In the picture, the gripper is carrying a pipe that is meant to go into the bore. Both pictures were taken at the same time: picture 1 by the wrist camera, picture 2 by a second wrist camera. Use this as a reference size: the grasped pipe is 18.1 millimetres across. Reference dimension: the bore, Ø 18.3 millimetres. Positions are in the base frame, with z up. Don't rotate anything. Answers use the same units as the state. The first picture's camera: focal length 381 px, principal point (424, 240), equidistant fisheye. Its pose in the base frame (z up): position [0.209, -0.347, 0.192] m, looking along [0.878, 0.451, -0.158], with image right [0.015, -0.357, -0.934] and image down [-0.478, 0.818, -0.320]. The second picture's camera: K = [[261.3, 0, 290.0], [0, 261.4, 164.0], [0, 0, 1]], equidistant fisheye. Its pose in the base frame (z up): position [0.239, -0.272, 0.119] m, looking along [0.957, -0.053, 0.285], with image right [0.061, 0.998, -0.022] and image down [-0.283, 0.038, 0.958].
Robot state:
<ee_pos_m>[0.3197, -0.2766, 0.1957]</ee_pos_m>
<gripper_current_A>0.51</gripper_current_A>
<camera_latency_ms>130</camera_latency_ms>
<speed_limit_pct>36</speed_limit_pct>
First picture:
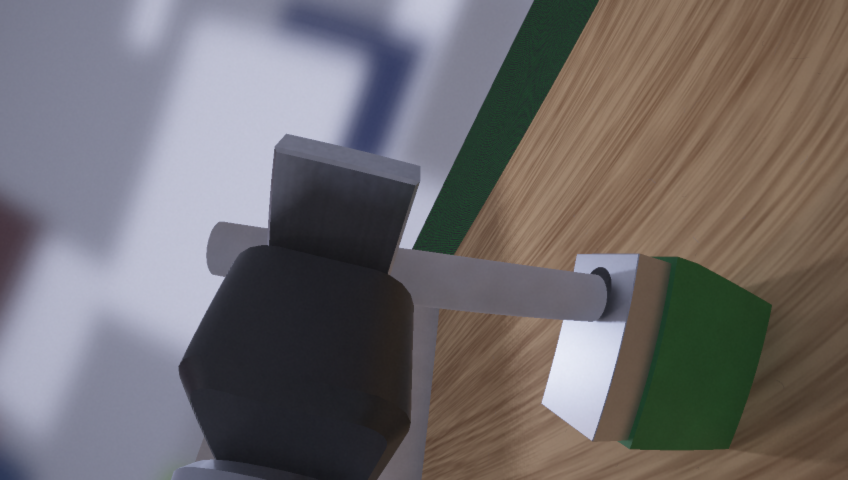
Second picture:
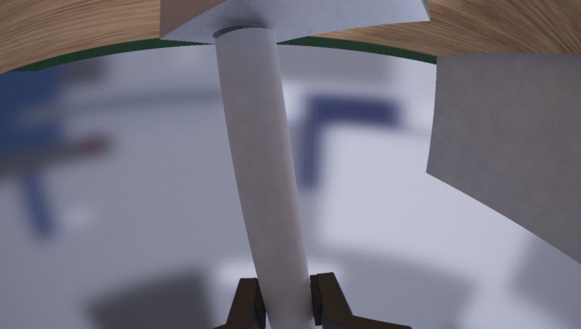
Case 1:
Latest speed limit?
36%
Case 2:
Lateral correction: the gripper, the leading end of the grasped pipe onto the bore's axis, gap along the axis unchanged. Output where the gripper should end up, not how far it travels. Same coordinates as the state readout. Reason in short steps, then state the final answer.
Now at [0.3197, -0.2766, 0.1957]
Move by [0.0036, -0.0019, 0.0003]
x: 0.3197 + 0.0036 = 0.3233
y: -0.2766 - 0.0019 = -0.2785
z: 0.1957 + 0.0003 = 0.1960
Answer: [0.3233, -0.2785, 0.1960]
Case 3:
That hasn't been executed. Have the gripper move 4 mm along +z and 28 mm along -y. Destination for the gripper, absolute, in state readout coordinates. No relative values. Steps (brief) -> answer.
Now at [0.3197, -0.2766, 0.1957]
Move by [0.0000, -0.0280, 0.0040]
x: 0.3197 + 0.0000 = 0.3197
y: -0.2766 - 0.0280 = -0.3046
z: 0.1957 + 0.0040 = 0.1997
Answer: [0.3197, -0.3046, 0.1997]
